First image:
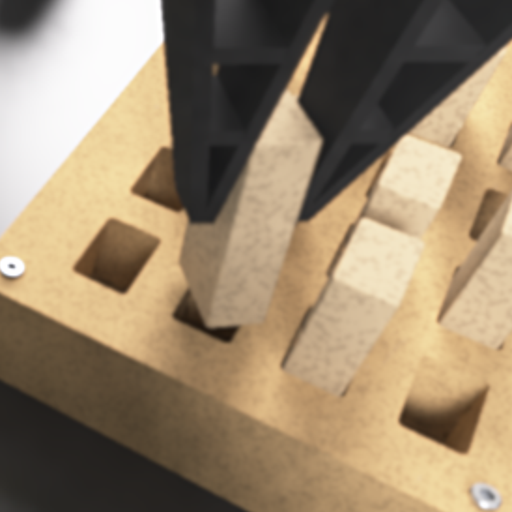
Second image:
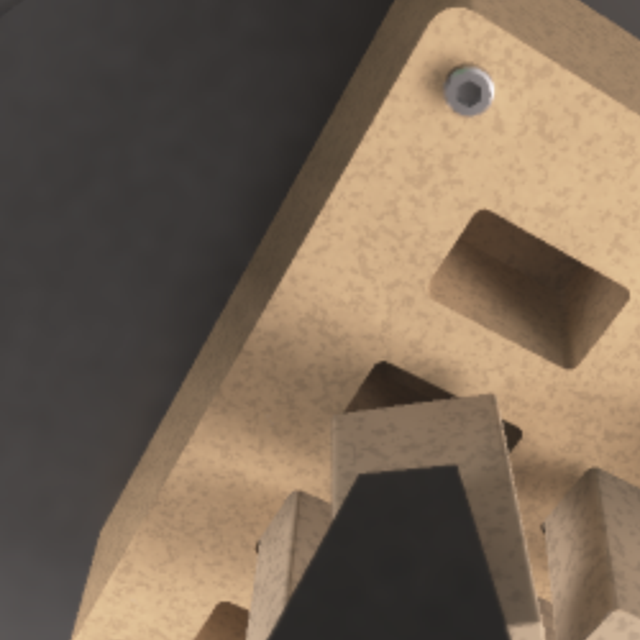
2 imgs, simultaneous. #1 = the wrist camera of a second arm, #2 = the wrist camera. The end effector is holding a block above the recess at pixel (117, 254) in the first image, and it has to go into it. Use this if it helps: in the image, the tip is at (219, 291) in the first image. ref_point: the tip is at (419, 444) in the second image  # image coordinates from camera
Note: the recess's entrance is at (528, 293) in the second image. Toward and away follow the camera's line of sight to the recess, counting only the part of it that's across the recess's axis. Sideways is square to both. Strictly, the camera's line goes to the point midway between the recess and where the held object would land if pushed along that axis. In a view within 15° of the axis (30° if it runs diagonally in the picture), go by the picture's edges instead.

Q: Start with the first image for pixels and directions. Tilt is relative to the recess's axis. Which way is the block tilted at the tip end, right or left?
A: Right

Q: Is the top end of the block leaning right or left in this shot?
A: Left.

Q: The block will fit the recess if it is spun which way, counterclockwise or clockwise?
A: clockwise

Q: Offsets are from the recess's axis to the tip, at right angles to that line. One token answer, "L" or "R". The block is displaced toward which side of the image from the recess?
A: R

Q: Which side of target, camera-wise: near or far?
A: Near.

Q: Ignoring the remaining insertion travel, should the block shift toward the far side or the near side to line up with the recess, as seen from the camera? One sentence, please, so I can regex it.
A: It should shift toward the far side.
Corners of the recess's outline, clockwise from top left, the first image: (110, 215), (163, 239), (125, 296), (69, 270)
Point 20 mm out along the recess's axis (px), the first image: (145, 170)
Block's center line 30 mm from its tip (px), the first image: (258, 147)
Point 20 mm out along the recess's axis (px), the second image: (541, 416)
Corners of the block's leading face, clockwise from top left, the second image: (330, 414), (496, 391), (505, 474), (346, 496)
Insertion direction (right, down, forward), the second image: [-0.02, -0.69, 0.73]
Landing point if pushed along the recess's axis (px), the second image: (419, 425)
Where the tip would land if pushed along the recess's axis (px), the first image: (213, 303)
